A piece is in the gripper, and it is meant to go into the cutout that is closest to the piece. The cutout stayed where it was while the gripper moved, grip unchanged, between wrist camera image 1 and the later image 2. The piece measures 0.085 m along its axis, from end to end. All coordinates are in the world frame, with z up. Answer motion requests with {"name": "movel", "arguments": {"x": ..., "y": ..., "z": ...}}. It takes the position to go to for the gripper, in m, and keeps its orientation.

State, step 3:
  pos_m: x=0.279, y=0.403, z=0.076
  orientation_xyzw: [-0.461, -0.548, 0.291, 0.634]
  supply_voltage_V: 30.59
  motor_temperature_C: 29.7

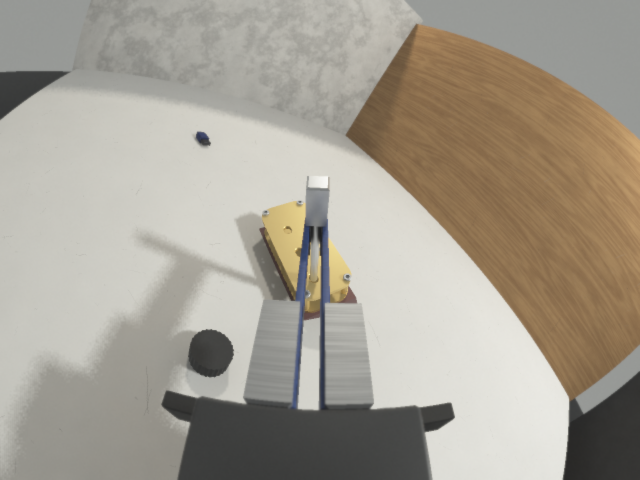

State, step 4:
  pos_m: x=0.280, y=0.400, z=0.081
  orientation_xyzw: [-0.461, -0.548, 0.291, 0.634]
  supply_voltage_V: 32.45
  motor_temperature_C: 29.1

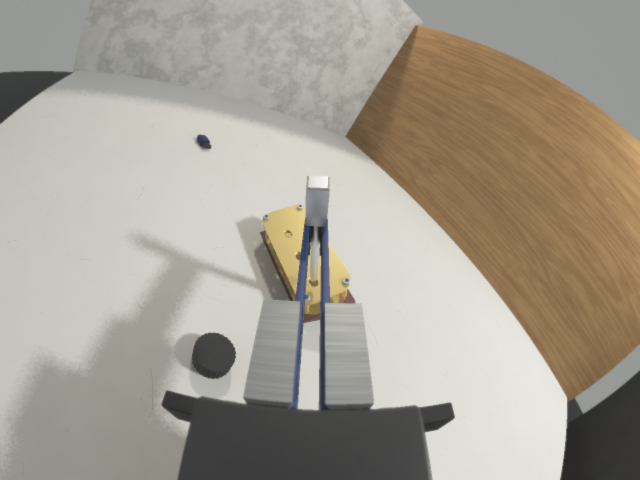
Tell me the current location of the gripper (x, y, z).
x=0.280, y=0.400, z=0.081
